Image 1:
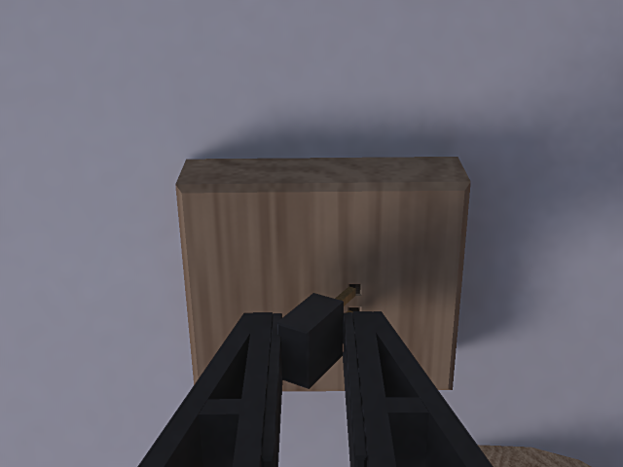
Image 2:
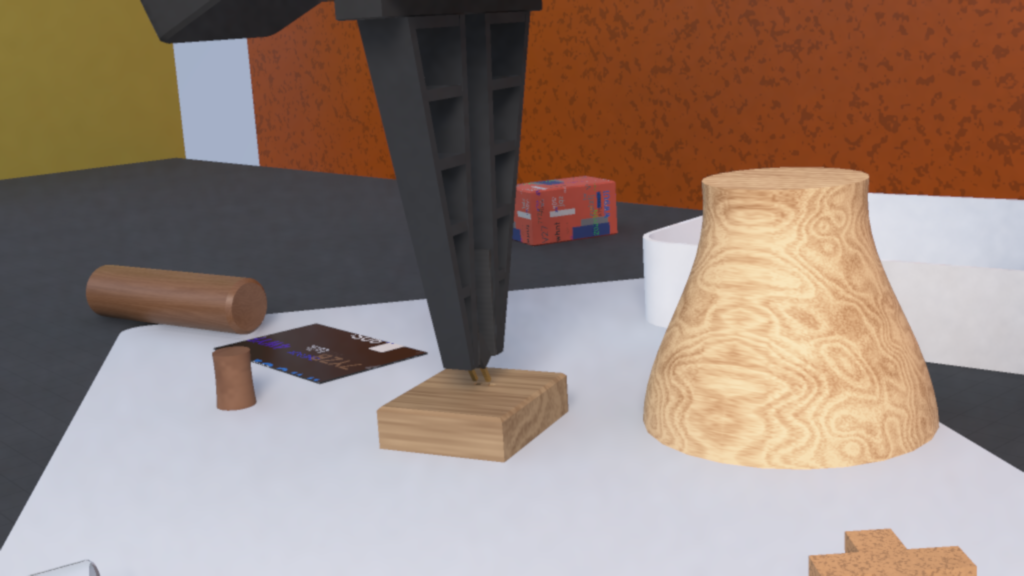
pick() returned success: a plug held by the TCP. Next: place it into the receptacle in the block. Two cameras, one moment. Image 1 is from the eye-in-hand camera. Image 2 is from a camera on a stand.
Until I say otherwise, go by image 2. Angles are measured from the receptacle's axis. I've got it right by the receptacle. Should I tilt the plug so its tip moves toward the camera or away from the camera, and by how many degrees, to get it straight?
Tip toward the camera, 27°

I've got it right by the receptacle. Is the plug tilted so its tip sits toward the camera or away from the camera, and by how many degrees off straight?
Tip away from the camera, 27°

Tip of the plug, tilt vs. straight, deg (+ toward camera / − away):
-27°

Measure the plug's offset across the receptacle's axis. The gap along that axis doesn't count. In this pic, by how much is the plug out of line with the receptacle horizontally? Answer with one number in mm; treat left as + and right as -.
+0.8 mm

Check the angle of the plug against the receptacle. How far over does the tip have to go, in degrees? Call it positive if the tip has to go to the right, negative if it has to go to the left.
-15°
